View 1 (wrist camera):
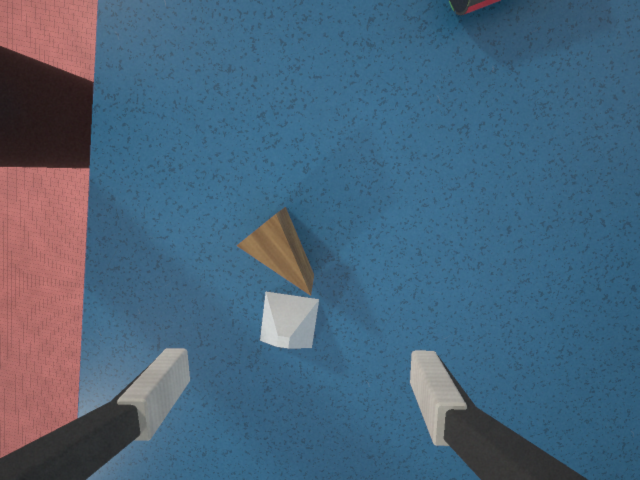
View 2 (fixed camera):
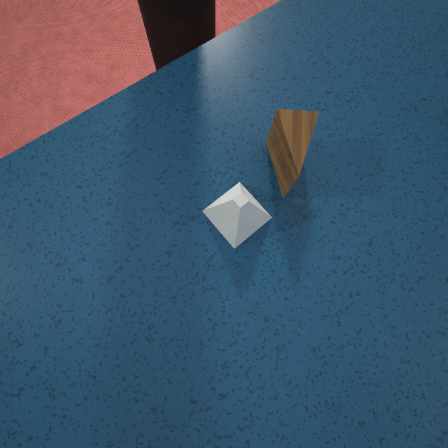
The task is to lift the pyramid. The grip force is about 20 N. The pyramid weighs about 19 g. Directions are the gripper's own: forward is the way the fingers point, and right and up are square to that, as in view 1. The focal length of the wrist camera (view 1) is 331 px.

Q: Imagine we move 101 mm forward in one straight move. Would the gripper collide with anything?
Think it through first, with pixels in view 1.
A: Path of the gripper's tip: [298, 366] to [313, 273]
Height above the table: 135 mm to 34 mm
Nothing is in the way.
Answer: No
